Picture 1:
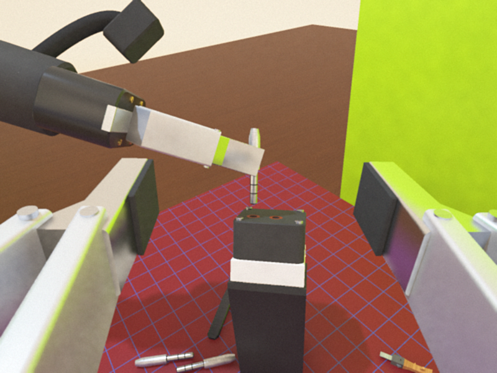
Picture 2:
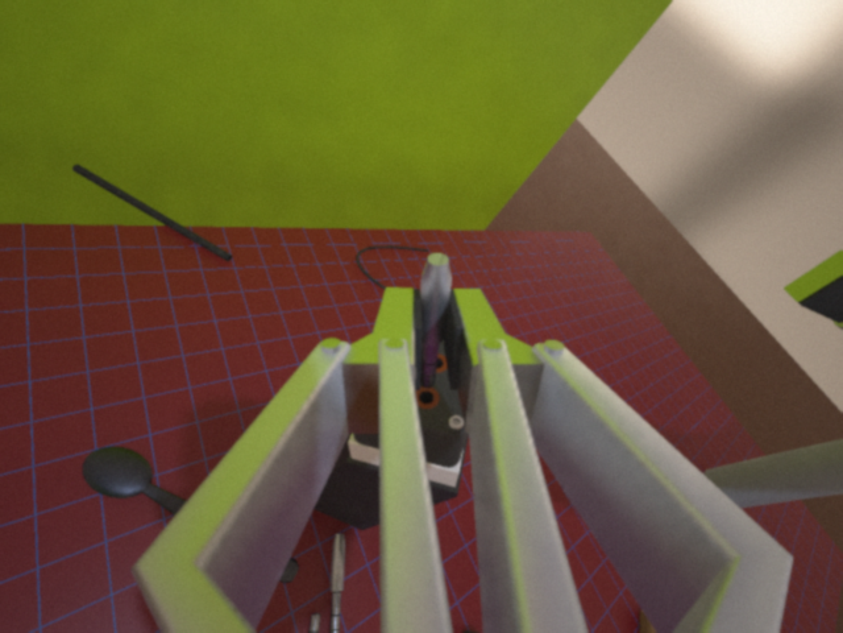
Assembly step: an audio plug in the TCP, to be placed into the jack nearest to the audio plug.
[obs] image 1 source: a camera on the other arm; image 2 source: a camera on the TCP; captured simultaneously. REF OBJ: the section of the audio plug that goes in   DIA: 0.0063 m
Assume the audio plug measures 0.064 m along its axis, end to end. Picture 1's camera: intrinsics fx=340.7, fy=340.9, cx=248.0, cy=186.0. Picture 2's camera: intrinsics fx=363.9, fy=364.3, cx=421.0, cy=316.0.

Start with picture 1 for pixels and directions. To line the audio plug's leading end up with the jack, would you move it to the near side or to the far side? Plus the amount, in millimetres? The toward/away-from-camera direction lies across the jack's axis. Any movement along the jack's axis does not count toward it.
near side, 0.1 mm
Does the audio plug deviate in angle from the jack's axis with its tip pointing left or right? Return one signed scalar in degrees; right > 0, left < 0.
0.0
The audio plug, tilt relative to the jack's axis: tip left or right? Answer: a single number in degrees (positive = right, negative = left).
0.0
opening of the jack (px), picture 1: (253, 216)
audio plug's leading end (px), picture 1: (253, 203)
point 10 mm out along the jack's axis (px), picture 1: (253, 205)
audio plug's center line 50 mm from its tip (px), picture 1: (254, 145)
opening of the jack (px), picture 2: (426, 397)
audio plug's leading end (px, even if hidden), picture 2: (427, 383)
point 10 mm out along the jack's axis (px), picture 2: (427, 384)
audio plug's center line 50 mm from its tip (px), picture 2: (435, 294)
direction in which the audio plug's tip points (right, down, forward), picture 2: [-0.04, 0.70, 0.71]
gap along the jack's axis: 11.0 mm
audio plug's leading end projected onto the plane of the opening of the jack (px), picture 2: (426, 397)
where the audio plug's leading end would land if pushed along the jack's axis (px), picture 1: (253, 216)
